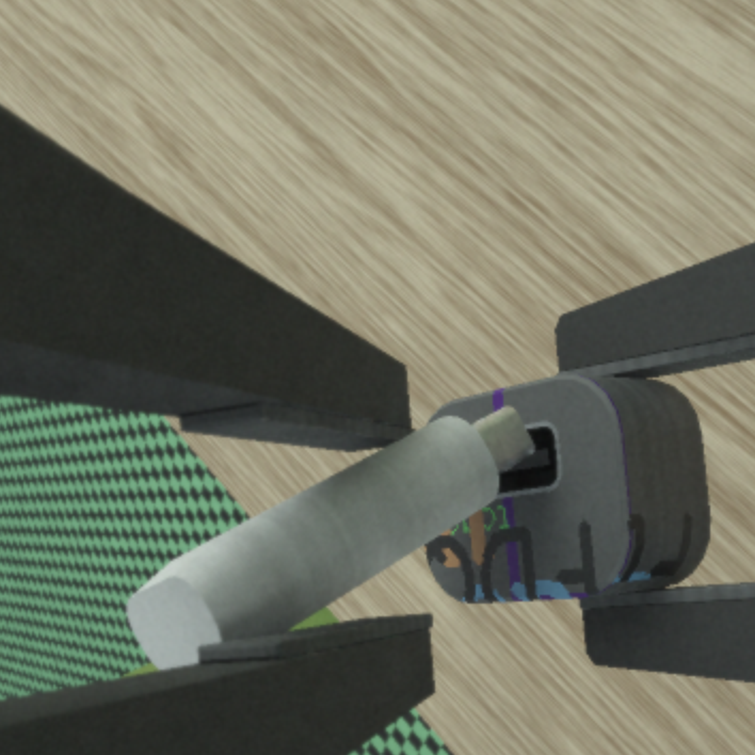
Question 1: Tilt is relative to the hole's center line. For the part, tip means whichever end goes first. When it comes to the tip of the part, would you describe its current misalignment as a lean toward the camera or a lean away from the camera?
Away
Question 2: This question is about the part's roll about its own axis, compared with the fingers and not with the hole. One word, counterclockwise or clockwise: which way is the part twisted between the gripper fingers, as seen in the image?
counterclockwise
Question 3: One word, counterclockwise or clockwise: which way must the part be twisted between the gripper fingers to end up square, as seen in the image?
clockwise
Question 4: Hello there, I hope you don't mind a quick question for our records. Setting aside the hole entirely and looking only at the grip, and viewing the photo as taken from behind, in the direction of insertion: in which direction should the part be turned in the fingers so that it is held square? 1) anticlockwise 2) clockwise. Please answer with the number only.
2
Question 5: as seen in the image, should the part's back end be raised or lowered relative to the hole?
it should be raised.
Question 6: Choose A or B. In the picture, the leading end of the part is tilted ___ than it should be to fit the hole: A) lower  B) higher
B
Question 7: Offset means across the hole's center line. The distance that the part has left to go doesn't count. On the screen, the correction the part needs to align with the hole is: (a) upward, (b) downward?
(b) downward
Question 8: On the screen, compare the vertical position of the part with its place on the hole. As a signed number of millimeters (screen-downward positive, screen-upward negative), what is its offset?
-2 mm
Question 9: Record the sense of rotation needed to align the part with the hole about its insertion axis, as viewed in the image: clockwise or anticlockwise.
clockwise
